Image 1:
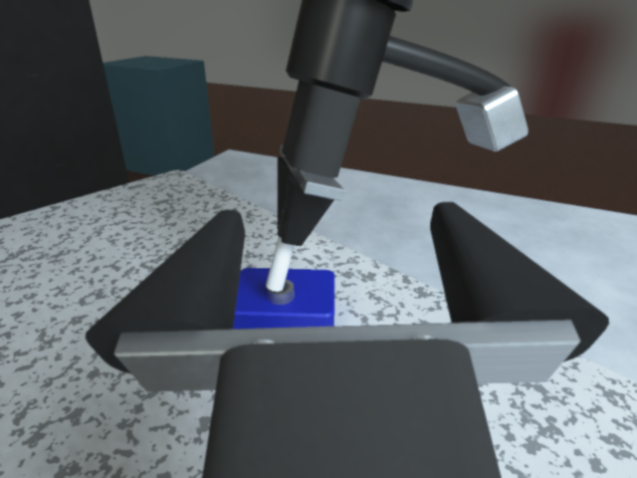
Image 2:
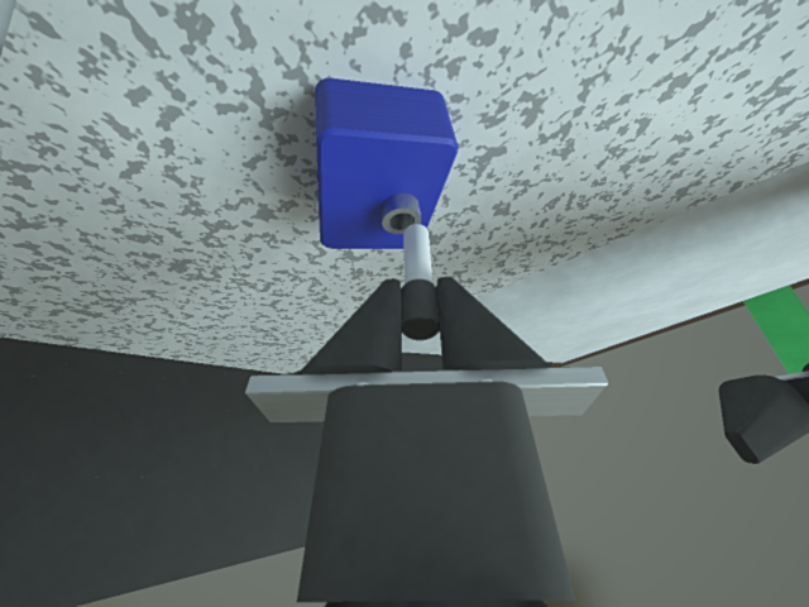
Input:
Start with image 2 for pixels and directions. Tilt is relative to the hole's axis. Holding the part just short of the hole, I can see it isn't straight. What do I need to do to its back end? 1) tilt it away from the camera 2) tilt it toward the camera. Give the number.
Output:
1
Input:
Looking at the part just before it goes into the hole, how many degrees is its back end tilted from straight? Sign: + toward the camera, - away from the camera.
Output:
+16.9°
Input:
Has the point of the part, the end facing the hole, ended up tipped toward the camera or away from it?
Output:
Away from it
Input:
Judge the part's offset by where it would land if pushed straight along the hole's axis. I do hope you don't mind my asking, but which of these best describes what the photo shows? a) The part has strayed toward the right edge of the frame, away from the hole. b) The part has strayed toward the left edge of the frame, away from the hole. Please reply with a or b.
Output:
a
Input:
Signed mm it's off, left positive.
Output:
-5.5 mm
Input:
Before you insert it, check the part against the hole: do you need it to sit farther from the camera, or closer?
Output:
Closer
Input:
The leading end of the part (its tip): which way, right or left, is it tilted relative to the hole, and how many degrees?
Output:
Right, 5.2°
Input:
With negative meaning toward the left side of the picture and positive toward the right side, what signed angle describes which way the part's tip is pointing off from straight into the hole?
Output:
+5.2°
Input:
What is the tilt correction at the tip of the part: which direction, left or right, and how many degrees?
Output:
Left, 5.2°
